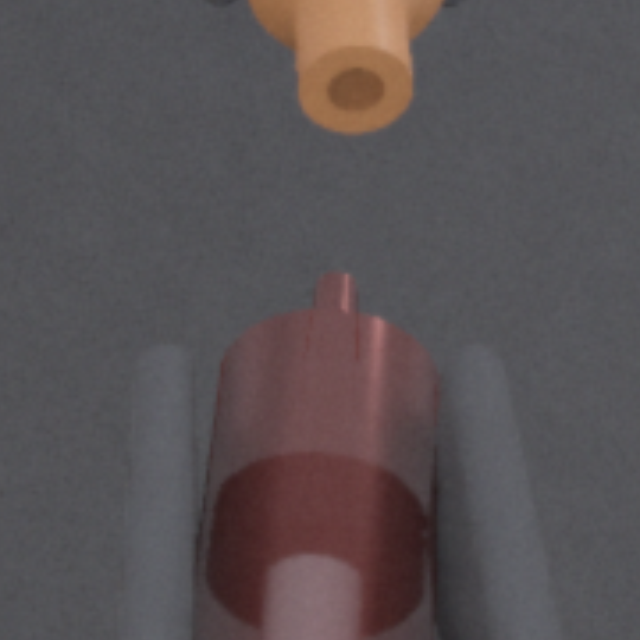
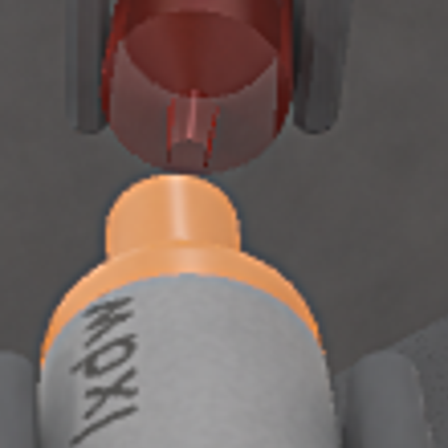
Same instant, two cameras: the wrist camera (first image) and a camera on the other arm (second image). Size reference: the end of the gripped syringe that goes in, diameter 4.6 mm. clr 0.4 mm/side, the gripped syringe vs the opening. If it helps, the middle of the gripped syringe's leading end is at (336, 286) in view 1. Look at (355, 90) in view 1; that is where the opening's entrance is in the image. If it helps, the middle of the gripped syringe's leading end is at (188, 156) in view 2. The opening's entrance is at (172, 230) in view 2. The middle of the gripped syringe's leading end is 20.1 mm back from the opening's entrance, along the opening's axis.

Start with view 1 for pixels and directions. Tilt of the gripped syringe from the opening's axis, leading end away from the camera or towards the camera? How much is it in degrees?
1° away
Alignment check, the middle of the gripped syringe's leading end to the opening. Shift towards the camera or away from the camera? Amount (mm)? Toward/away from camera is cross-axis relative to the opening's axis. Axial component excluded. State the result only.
5.0 mm towards
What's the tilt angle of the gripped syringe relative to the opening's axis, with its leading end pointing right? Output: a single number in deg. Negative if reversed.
6
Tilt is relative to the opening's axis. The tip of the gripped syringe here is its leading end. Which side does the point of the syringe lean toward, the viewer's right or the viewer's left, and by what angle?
The viewer's right, 6°
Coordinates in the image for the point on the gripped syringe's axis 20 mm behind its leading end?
(323, 468)
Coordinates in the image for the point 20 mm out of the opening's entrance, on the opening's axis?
(368, 243)
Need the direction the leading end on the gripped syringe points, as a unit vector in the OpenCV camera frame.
[0.09, -0.72, 0.69]
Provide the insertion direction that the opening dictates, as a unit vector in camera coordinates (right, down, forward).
[-0.01, -0.73, 0.68]
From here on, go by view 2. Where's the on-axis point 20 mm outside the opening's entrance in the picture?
(163, 106)
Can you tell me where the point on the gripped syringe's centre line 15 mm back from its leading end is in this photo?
(196, 75)
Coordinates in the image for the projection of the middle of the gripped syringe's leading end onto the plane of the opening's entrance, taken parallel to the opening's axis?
(199, 283)
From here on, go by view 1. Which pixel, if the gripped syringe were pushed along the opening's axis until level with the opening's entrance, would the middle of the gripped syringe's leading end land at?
(327, 132)
